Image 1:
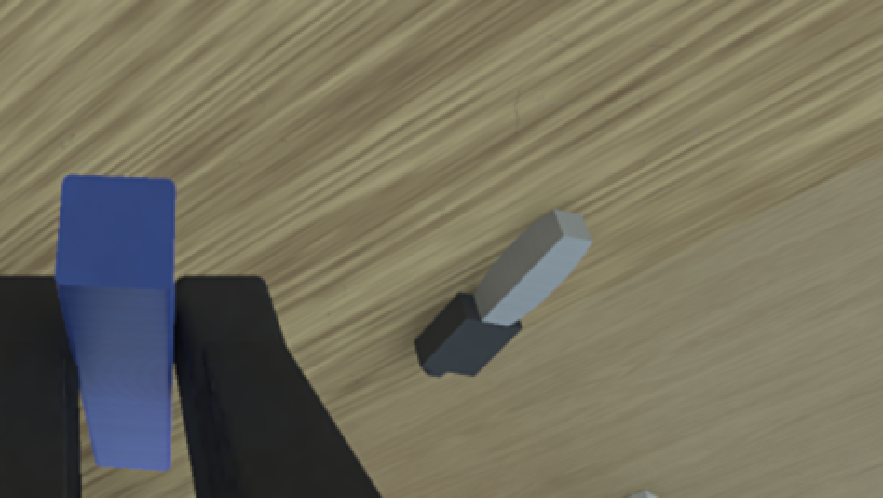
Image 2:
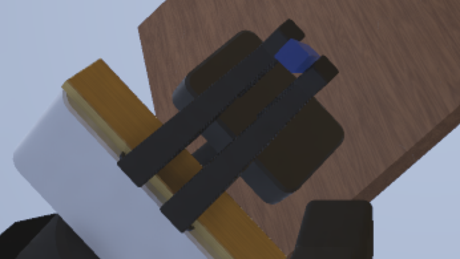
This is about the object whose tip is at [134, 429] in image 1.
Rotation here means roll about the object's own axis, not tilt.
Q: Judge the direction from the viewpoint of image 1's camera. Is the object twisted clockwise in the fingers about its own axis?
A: Yes

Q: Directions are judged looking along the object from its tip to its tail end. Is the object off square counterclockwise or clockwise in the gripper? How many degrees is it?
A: Counterclockwise, 4 deg

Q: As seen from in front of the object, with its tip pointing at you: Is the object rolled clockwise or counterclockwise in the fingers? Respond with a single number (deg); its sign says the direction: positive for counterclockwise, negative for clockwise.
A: 4
